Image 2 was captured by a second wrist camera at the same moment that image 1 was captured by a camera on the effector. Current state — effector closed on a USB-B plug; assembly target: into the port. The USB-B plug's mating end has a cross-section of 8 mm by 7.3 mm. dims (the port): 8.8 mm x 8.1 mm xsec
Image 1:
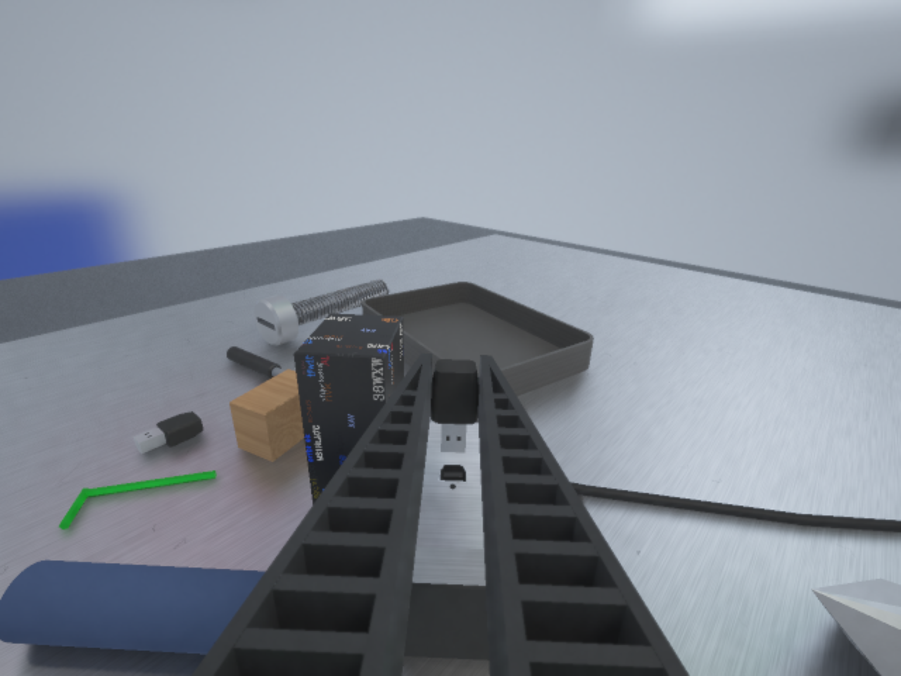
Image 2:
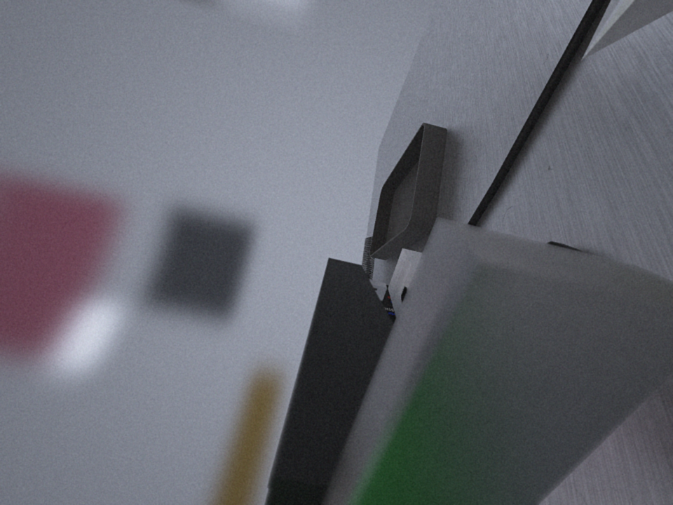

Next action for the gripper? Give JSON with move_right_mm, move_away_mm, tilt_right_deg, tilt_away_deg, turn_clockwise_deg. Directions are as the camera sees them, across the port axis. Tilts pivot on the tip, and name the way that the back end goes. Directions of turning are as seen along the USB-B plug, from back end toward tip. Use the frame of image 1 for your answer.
{"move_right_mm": 0.3, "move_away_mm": -0.2, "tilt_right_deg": 0, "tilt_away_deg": 0, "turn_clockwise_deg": 0}
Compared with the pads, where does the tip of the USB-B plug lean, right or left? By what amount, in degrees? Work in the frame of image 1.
0°
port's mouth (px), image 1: (453, 472)
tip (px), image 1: (453, 445)
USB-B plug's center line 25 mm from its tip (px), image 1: (455, 380)
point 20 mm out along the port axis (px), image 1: (454, 423)
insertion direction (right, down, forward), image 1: [-0.02, 0.92, 0.40]
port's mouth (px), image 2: (404, 294)
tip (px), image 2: (384, 290)
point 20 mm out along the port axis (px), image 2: (368, 286)
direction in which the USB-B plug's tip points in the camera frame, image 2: [0.97, 0.22, 0.06]
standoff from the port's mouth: 11.2 mm
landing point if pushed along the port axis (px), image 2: (404, 295)
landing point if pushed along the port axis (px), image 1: (452, 472)
